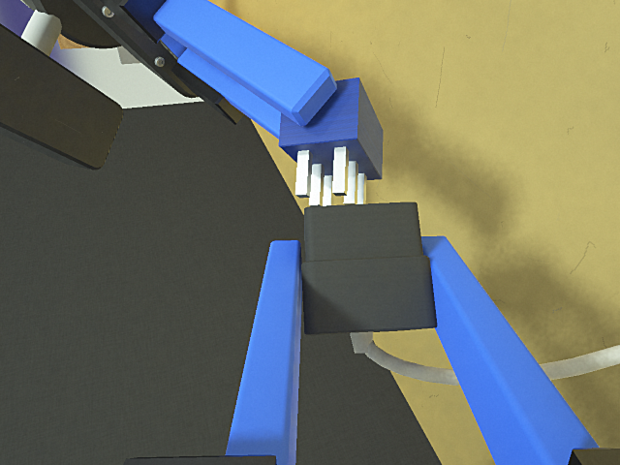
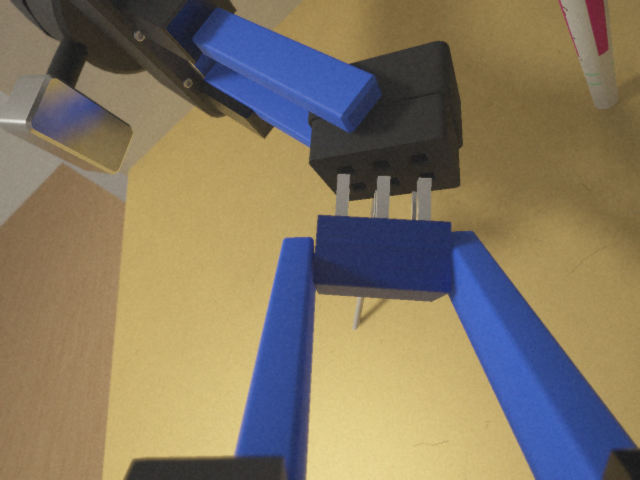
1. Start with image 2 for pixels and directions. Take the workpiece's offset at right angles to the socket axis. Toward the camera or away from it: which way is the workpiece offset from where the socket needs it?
Toward

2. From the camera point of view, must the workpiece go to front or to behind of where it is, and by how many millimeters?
To behind, 6 mm

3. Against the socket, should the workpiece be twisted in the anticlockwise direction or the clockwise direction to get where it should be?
anticlockwise

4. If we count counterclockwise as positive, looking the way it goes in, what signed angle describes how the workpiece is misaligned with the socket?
-21°

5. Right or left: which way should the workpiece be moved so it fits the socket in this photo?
right

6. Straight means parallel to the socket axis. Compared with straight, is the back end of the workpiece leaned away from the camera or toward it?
Away from the camera
